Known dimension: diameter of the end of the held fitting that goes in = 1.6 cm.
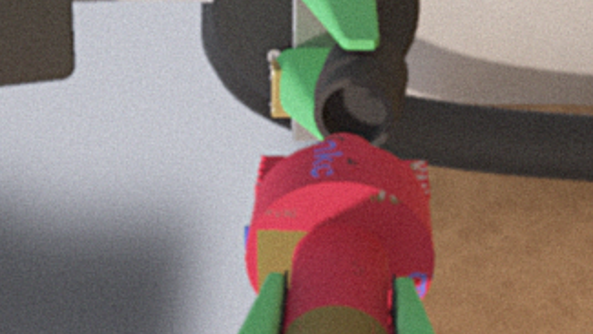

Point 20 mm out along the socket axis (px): [342, 154]
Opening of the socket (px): [353, 116]
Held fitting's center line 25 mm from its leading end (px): [341, 228]
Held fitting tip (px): [343, 162]
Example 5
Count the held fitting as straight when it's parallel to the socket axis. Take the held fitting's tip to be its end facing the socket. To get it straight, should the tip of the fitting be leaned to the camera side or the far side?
Lean it 2° to the far side.
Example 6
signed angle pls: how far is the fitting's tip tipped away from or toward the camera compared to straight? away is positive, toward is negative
-2°
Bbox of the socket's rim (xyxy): [321, 85, 386, 146]
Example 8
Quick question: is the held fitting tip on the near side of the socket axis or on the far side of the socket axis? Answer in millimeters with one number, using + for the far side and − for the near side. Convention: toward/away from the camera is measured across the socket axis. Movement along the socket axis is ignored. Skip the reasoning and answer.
2.3
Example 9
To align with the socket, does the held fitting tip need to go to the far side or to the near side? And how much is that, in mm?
2.3 mm to the near side
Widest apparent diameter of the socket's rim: 66 px
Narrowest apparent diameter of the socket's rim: 59 px
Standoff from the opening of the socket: 19.3 mm
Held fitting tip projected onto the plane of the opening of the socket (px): [354, 125]
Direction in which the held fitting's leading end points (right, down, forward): [0.02, -0.42, 0.91]
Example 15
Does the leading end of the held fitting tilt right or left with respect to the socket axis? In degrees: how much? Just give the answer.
7 deg left
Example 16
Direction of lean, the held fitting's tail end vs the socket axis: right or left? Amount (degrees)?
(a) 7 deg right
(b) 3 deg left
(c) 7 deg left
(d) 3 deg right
a
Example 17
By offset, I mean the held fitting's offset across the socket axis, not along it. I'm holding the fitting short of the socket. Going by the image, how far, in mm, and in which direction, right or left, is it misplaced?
0.7 mm, right
